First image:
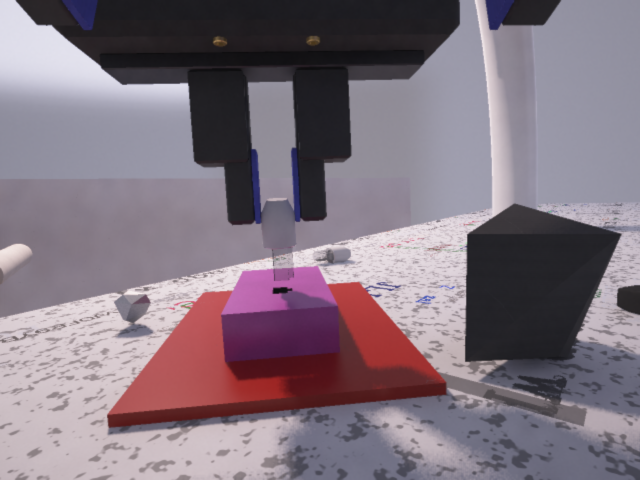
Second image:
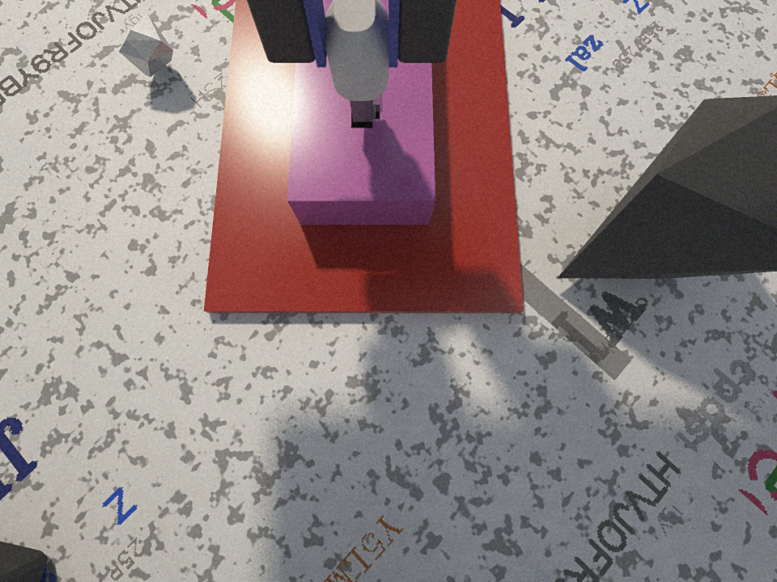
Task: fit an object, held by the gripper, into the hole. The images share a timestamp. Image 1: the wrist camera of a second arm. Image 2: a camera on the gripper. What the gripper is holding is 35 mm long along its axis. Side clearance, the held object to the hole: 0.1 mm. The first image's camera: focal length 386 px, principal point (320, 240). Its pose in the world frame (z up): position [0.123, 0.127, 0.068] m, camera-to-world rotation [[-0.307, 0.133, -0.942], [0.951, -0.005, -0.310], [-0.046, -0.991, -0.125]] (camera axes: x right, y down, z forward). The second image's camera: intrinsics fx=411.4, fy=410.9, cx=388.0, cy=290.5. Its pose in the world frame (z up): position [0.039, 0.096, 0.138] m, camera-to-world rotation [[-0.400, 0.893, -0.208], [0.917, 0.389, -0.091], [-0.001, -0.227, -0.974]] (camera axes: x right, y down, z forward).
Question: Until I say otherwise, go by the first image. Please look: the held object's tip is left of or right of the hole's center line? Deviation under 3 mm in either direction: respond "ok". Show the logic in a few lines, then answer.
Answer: Tip at (281, 276), hole at (280, 290)
Gap along the axis ≈ 6.8 mm
Pushed straight in, it lands at (282, 291)
Its miss has a component of 2.4 px right
Scale that way ≈ 2.19 px/mm
Offset = 2.4 / 2.19 = 1.1 mm
Answer: ok
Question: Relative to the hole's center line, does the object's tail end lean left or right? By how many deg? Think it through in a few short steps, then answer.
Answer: Tip at (281, 276)
30 mm back along its center line: (277, 211)
If it were straight, that would be at (277, 210)
The difference has a component of 0.2 px left
At about 2.28 px/mm, that's 0.2 / 2.28 = 0.1 mm
Its tail end leans asin(0.1 / 30) = 0° that way
Answer: 0°
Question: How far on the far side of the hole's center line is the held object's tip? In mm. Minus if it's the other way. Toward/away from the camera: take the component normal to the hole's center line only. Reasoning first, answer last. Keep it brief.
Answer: The first image: tip at (281, 276), hole at (280, 290)
The second image: tip at (364, 104), hole at (362, 111)
Let g be the gap along the axis, d the offset away from the first image's camera, and s the offset to the right in the first image
s ≈ 1.1 mm
In the first image it looks 6.0 mm out along the axis: 0.97 g + 0.25 d = 6.0
In the second image it looks 2.0 mm out along the axis: 0.6 g + 0.8 d - 0.07 s = 2.0
Solving: g = 6.8 mm, d = -2.5 mm
Answer: -2.5
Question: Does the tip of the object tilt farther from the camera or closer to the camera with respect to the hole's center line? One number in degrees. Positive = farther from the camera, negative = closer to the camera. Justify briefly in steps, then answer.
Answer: If it were straight, the object would be seen about 78° from end-on
It's seen about 72° from end-on
Its tail end leans 78 - 72 = 6° closer to the camera, so its tip points farther from the camera
Answer: 6
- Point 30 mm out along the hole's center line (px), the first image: (276, 225)
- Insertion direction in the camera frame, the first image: [0.05, 0.99, 0.13]
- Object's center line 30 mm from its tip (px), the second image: (356, 27)
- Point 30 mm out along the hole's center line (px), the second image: (354, 32)
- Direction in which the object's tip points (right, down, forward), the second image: [0.00, 0.14, 0.99]
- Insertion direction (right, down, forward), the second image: [0.00, 0.23, 0.97]
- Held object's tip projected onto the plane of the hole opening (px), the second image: (365, 118)
